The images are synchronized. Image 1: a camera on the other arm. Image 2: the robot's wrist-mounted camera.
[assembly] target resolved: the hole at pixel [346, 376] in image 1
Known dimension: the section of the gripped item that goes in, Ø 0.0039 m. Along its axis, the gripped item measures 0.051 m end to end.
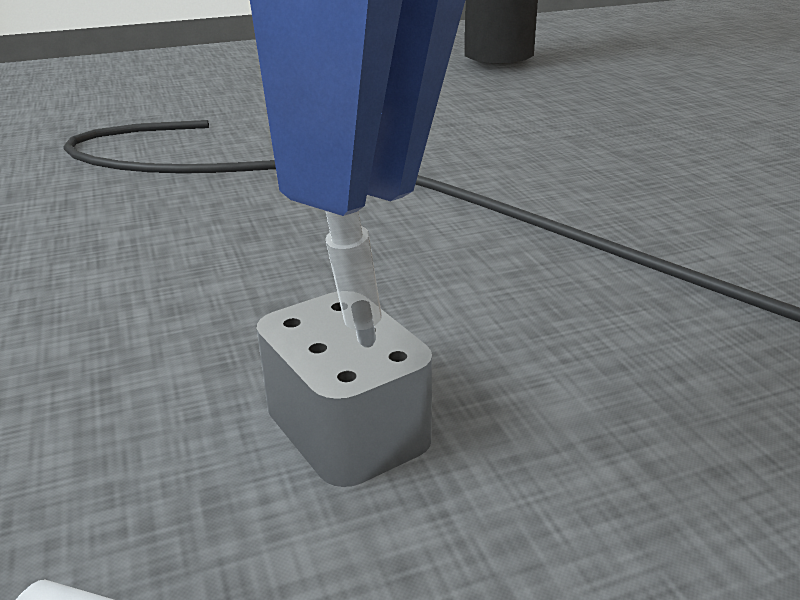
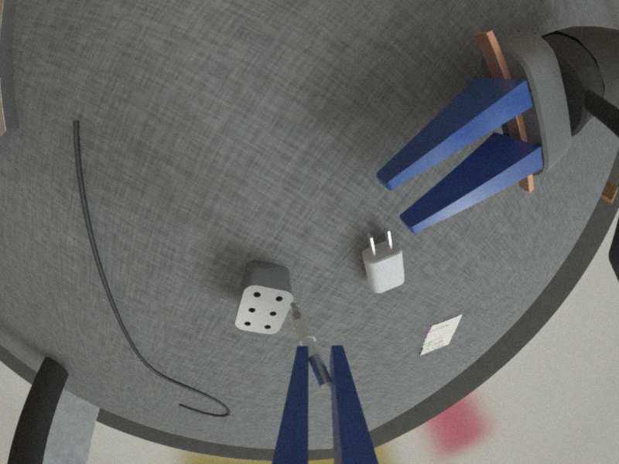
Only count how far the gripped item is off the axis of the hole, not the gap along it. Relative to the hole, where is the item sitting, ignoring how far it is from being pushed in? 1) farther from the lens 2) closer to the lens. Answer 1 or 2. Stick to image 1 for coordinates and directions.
2
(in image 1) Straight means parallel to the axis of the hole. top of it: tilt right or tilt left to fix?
right
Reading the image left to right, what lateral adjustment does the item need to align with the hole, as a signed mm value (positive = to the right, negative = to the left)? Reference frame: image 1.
-5 mm
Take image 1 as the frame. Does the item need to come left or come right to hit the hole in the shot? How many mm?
Left, 5 mm
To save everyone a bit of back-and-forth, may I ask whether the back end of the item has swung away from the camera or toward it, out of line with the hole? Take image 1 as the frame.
Toward
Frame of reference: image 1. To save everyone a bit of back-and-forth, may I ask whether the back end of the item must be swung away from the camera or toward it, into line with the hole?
Away
